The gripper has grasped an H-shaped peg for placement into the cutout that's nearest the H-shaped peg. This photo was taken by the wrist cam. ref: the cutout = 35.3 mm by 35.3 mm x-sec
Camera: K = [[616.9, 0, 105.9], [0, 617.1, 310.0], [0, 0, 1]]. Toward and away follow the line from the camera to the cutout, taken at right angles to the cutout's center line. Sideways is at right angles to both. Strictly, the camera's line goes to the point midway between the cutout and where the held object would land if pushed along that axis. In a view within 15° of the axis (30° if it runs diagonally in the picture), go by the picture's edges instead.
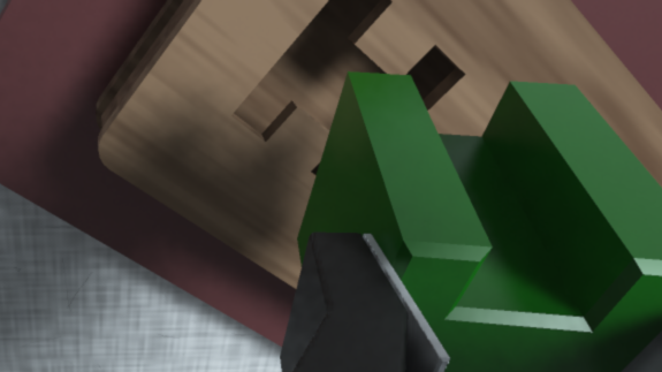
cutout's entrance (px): x=346, y=95
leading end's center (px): x=416, y=167
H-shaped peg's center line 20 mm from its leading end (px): x=446, y=240
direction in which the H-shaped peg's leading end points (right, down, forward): [0.11, -0.73, 0.68]
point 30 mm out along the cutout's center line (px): x=404, y=155
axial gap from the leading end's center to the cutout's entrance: 32 mm
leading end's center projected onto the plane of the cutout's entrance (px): x=353, y=101
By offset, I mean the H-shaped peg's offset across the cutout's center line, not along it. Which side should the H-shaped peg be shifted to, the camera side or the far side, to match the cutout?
The camera side, 2 mm.
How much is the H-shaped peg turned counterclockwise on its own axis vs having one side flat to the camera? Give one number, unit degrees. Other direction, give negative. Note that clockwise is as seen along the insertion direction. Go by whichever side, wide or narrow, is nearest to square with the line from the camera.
-36
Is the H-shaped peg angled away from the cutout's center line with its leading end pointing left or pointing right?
right
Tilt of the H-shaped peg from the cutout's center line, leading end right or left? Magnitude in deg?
12° right
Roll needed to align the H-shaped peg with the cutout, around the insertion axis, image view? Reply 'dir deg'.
cw 35
